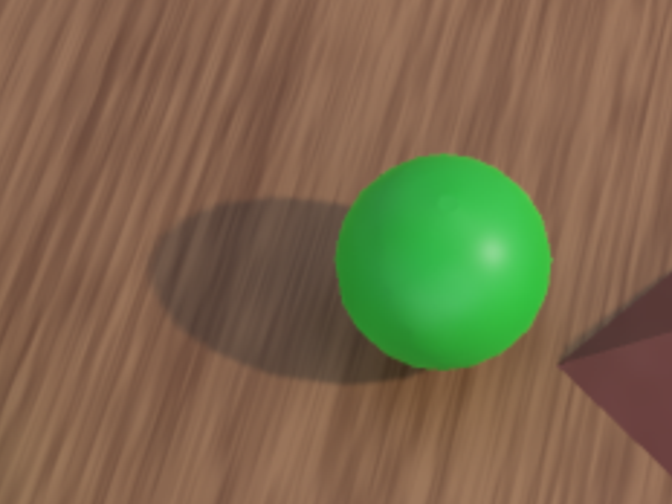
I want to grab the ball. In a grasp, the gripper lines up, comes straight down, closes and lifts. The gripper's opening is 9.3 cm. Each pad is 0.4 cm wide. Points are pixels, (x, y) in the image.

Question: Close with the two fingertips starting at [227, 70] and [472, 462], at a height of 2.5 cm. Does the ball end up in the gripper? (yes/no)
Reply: no
